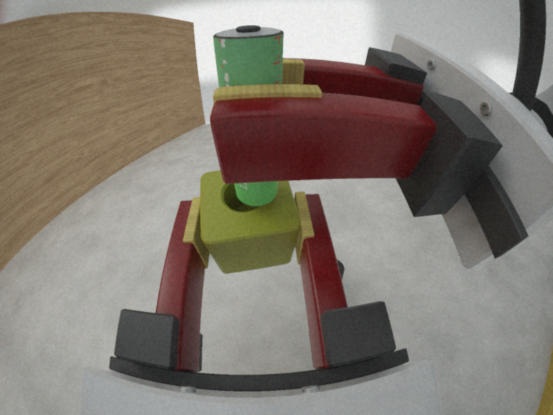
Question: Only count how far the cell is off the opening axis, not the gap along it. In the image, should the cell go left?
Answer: Yes
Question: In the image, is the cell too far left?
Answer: No
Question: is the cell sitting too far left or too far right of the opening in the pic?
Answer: too far right
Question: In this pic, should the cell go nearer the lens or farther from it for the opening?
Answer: Farther
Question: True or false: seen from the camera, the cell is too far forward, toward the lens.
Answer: True
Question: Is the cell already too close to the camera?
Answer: Yes
